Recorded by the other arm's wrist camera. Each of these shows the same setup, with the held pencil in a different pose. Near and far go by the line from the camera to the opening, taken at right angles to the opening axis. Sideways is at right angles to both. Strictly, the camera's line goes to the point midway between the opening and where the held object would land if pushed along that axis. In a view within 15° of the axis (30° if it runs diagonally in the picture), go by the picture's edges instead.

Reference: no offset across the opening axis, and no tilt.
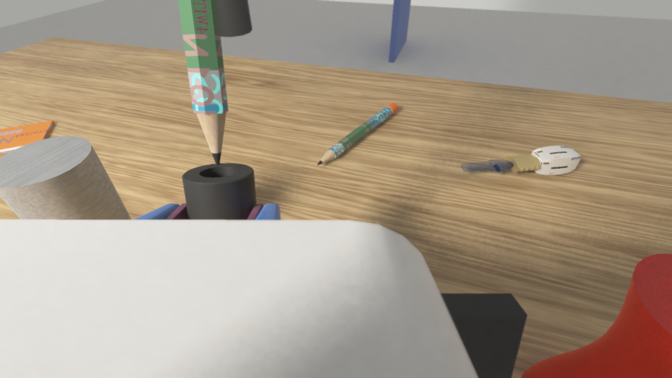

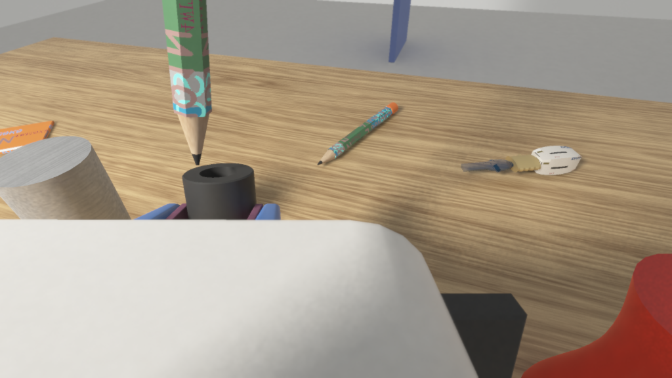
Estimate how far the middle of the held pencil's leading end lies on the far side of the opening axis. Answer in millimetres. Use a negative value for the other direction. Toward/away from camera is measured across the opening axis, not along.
-1.9

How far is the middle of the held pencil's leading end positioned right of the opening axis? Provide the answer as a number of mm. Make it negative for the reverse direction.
-5.7

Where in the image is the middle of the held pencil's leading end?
(197, 164)

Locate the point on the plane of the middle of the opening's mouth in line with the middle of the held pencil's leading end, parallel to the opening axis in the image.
(199, 175)

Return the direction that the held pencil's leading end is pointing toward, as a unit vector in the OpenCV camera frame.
[-0.12, 0.87, 0.47]
